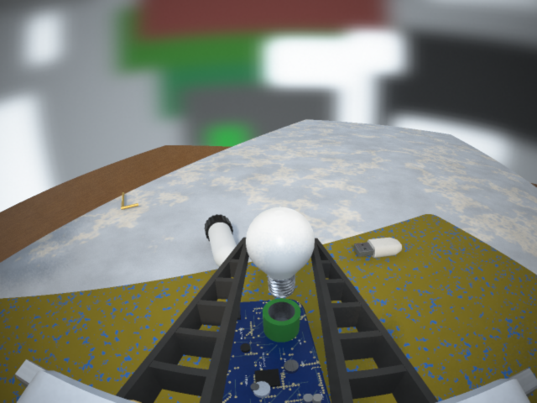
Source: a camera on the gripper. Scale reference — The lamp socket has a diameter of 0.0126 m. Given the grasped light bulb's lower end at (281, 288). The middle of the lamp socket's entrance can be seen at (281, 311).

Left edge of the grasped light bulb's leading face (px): (268, 288)
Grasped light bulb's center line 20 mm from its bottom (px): (280, 255)
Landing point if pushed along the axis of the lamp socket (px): (281, 307)
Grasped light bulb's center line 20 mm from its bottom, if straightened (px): (282, 251)
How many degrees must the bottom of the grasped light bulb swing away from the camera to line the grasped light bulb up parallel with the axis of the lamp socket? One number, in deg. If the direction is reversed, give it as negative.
-7
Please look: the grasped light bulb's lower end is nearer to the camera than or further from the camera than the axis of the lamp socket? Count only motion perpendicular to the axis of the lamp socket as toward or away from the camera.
Further
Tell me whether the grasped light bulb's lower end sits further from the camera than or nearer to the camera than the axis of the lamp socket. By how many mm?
2.4 mm further
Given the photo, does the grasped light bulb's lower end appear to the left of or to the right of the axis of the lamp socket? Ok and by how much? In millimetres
0.0 mm
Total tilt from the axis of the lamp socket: 7 degrees
